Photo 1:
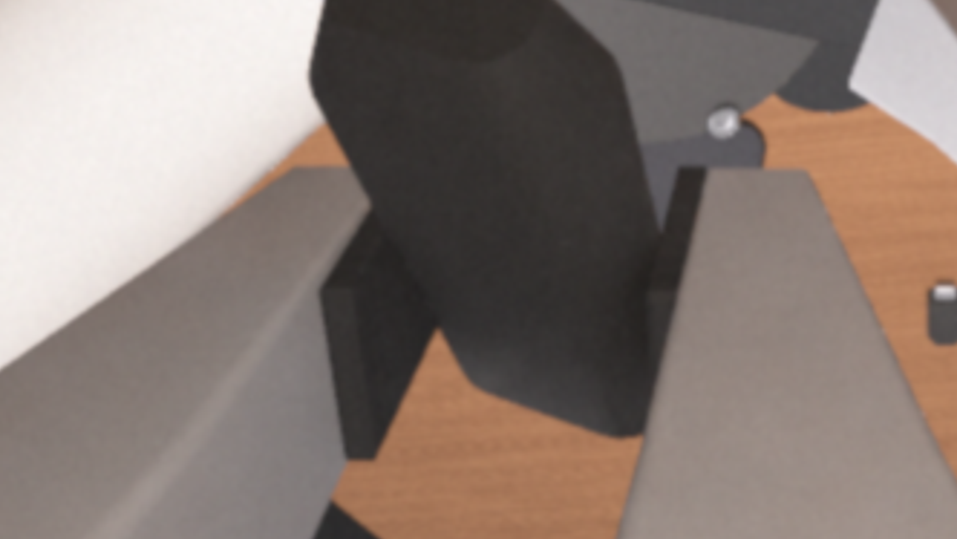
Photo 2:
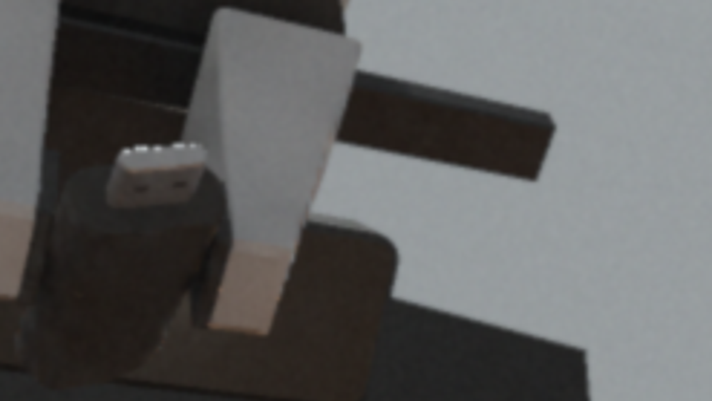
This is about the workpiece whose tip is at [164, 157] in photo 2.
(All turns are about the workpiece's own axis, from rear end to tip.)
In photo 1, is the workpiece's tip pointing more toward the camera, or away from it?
away
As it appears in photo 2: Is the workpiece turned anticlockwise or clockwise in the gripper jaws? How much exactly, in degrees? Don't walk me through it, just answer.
anticlockwise, 19.4°
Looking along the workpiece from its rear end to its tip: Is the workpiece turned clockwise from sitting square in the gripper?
yes
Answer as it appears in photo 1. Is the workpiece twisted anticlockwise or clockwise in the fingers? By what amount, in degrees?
clockwise, 19.4°
